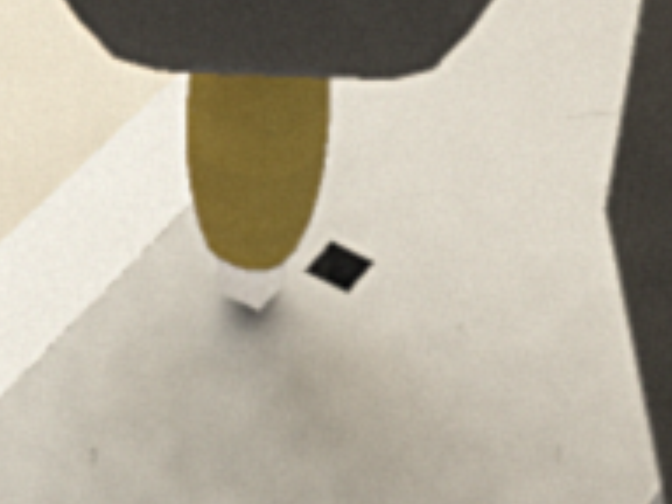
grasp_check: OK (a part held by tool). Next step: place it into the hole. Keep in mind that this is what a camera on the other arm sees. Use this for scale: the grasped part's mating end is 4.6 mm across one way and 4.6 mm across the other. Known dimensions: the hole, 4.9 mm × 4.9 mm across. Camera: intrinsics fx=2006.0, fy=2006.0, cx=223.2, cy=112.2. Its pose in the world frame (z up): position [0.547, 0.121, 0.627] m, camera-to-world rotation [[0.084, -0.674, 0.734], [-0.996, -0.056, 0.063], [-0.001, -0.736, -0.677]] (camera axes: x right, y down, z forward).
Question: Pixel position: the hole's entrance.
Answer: (339, 266)

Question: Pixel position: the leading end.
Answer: (251, 286)

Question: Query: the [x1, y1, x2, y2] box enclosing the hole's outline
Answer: [302, 240, 375, 293]

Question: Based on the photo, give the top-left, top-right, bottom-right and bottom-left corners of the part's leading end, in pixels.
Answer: (243, 261), (286, 281), (259, 311), (216, 291)

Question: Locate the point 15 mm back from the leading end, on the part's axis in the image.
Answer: (256, 163)

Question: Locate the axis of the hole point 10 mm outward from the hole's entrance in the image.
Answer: (343, 189)

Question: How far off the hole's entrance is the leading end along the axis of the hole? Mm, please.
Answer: 1.1 mm

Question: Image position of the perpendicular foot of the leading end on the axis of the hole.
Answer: (339, 258)

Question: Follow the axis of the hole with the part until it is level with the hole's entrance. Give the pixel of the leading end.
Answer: (251, 294)

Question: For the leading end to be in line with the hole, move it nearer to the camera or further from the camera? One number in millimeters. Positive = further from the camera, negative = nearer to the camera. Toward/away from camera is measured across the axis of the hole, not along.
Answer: 3.8

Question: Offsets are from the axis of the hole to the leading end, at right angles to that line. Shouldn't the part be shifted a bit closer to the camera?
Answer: No

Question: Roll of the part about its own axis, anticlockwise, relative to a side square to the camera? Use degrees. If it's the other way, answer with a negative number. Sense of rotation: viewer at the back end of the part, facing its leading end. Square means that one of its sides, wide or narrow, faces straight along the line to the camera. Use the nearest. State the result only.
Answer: -31

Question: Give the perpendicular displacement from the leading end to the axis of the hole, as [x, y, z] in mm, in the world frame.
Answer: [4.1, -7.8, 0.0]

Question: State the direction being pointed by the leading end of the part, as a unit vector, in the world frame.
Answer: [-0.03, 0.02, -1.00]

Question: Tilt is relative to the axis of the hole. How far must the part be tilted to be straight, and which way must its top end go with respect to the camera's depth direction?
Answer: 2 degrees, top end toward the camera

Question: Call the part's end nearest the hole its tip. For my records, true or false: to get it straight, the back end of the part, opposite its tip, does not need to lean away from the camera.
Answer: True
